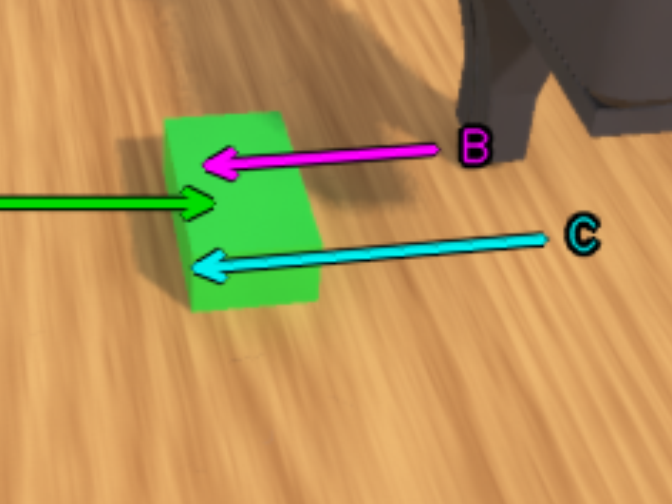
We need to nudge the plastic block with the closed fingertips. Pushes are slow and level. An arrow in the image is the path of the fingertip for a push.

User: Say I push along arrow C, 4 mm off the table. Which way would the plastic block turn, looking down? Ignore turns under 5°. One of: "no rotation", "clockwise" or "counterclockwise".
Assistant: clockwise
